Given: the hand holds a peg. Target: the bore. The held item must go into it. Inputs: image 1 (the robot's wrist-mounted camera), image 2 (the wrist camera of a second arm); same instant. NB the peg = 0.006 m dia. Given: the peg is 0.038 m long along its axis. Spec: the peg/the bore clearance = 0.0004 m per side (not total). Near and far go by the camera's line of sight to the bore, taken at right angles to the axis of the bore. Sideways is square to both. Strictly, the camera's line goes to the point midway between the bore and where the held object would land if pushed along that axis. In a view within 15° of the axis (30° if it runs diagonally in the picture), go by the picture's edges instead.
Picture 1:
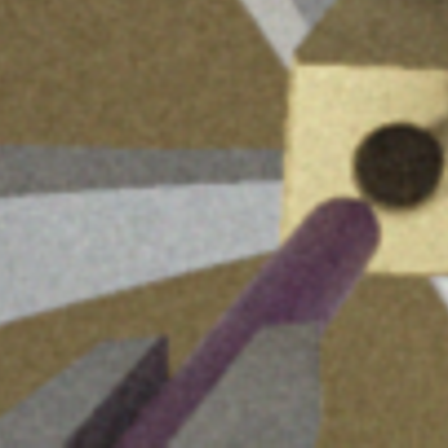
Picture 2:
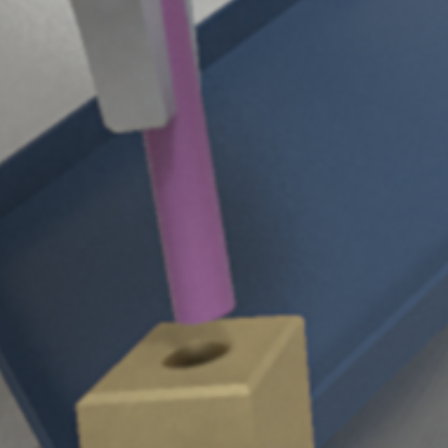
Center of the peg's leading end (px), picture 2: [205, 311]
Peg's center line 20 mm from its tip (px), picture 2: [175, 135]
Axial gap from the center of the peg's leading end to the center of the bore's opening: 5.9 mm
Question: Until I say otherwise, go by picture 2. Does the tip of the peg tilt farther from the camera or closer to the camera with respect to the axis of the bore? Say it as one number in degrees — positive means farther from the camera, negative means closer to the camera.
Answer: 0
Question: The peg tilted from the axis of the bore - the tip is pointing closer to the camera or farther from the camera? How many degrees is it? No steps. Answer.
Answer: 0 deg
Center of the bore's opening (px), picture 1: [399, 167]
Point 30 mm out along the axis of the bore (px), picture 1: [265, 393]
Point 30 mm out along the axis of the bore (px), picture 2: [171, 91]
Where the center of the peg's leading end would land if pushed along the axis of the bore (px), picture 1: [363, 197]
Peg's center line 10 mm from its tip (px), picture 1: [292, 299]
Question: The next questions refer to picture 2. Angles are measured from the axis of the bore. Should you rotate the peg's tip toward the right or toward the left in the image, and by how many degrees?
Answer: Toward the left, 4°
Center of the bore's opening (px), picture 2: [195, 353]
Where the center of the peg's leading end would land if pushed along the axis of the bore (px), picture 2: [209, 362]
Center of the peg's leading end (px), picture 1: [340, 235]
